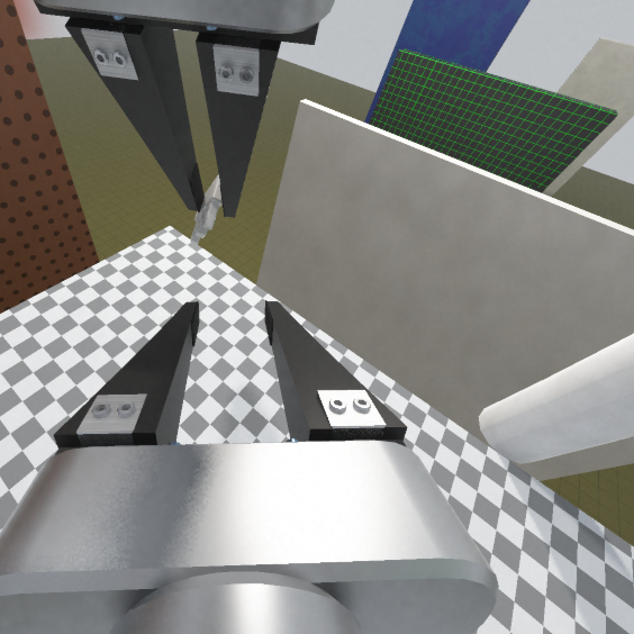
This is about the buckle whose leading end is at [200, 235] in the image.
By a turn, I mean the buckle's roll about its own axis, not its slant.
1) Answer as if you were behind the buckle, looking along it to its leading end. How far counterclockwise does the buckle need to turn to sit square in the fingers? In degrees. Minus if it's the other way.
-30.3
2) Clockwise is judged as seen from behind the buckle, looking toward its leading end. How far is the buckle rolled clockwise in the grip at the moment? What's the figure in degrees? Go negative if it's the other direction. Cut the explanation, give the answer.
-30.3
